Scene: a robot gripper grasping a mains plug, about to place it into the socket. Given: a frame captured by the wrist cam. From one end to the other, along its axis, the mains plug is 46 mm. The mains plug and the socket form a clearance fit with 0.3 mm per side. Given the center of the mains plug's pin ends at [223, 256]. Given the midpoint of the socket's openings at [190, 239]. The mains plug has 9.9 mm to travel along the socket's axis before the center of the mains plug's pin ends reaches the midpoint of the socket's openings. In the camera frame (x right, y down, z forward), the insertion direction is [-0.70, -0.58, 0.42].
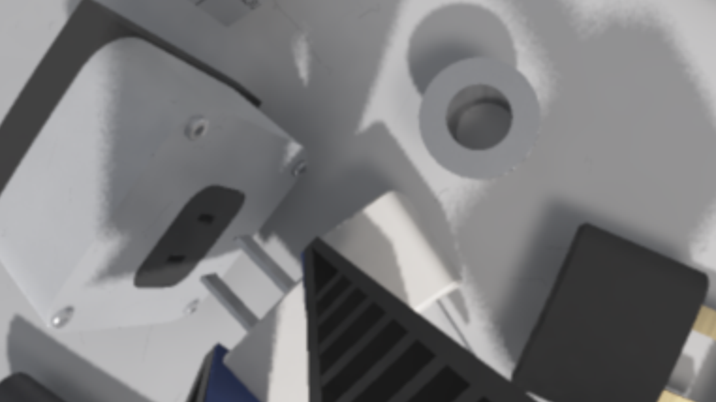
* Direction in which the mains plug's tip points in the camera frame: [-0.69, -0.66, 0.30]
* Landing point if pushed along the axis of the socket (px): [195, 228]

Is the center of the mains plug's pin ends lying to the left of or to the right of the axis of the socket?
Right

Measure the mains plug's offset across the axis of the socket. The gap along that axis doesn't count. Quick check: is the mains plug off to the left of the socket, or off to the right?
It's off to the right.

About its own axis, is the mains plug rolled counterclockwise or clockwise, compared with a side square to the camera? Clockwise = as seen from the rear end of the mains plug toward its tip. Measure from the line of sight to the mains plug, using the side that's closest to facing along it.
Counterclockwise

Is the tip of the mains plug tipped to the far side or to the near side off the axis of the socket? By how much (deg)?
Near side, 8°

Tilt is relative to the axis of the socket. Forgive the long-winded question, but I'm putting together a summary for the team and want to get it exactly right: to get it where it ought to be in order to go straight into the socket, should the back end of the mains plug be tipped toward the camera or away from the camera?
Toward
